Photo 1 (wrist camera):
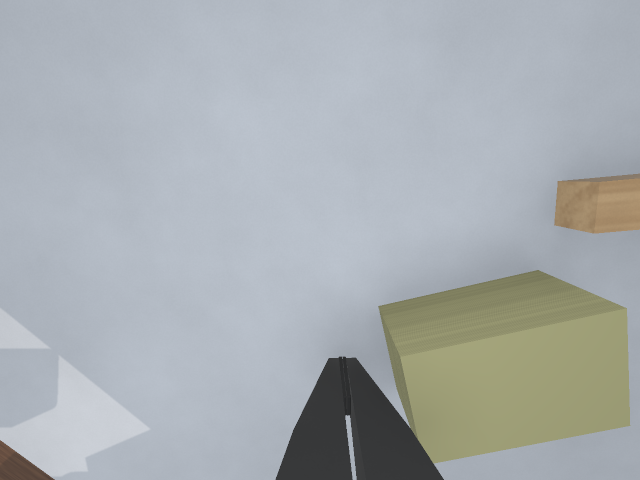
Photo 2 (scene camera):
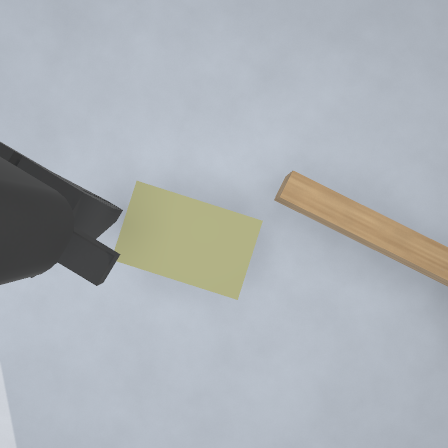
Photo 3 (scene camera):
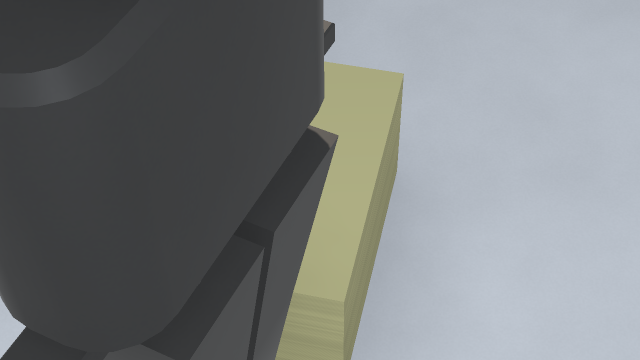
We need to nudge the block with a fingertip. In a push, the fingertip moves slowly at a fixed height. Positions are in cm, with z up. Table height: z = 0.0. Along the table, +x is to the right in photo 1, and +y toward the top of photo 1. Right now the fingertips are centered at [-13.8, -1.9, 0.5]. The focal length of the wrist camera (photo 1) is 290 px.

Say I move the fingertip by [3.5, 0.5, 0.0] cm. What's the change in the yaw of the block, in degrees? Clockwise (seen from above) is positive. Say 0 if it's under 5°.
0
